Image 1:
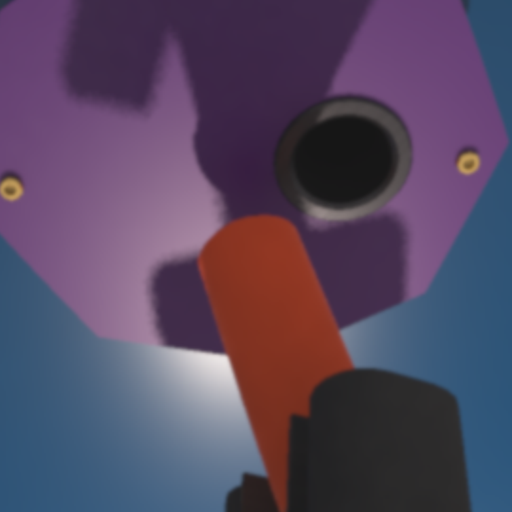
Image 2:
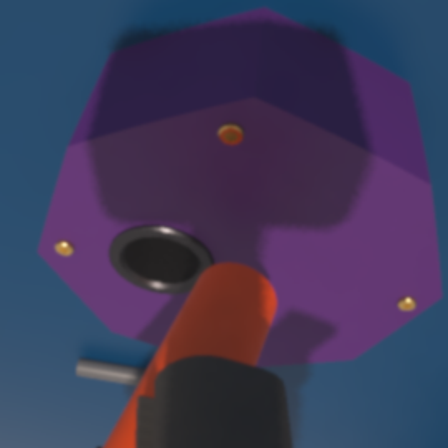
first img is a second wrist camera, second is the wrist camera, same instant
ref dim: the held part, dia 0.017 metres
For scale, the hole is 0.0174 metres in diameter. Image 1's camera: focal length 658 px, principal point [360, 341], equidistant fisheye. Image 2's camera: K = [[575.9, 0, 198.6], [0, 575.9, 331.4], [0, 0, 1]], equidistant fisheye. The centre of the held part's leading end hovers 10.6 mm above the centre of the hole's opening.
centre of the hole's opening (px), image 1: [344, 163]
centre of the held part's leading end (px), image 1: [246, 244]
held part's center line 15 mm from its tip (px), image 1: [273, 319]
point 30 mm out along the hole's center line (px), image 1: [380, 269]
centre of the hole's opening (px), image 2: [160, 264]
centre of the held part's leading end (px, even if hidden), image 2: [237, 293]
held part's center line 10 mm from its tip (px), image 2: [223, 323]
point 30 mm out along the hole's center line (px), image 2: [135, 383]
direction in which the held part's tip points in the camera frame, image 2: [0.32, -0.62, 0.72]
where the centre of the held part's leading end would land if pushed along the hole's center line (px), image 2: [242, 253]
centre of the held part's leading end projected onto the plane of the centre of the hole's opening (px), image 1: [243, 209]

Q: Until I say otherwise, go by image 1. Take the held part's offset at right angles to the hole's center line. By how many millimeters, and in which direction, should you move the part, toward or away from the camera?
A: 5.1 mm toward the camera

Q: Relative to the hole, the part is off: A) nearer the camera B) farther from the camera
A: B

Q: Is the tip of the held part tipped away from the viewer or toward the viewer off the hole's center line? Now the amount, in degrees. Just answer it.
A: 18.6 degrees toward

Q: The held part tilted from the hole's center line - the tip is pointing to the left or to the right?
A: left

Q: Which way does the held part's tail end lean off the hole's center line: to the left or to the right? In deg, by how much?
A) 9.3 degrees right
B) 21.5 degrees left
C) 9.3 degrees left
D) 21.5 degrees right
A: A

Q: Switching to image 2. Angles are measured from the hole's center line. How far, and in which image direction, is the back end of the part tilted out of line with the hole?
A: 12.8° to the left

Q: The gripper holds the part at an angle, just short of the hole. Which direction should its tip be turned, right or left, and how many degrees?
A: Left, 12.8 degrees
